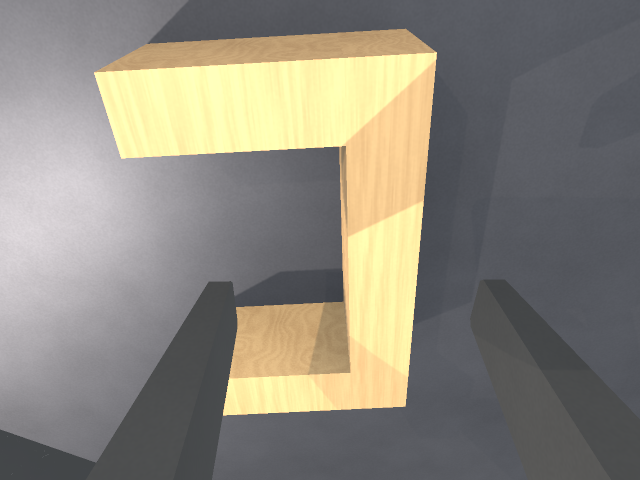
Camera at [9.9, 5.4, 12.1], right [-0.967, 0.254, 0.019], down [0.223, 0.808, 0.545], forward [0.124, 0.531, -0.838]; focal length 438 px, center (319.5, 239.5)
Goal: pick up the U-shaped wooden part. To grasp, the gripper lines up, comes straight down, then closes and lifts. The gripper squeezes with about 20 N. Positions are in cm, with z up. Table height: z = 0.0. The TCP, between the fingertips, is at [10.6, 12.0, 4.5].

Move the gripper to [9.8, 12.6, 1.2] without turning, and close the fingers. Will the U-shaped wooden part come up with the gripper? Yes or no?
Yes

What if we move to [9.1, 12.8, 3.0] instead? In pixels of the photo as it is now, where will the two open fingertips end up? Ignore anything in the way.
[308, 274] and [516, 272]

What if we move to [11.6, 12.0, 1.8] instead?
[215, 246] and [410, 245]

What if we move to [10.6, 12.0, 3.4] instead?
[241, 272] and [461, 271]

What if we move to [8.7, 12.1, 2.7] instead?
[315, 244] and [527, 243]
